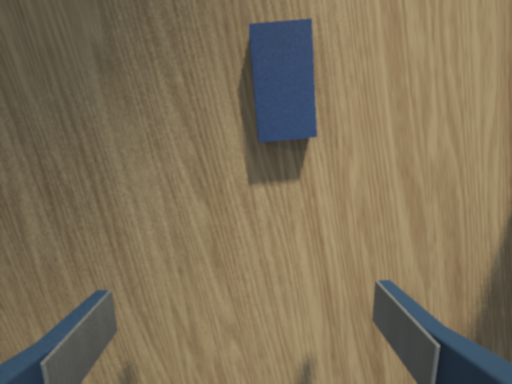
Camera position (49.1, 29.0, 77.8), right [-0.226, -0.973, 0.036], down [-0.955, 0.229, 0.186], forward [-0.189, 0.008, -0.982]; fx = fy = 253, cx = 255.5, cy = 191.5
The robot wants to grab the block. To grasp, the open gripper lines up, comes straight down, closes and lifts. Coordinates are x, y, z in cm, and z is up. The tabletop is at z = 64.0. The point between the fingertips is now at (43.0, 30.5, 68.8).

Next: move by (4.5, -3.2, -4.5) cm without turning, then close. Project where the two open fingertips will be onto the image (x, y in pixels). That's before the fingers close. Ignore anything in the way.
(188, 168) and (378, 164)

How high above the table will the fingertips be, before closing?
0.2 cm

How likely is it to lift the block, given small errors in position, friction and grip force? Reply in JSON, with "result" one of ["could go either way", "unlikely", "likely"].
{"result": "unlikely"}
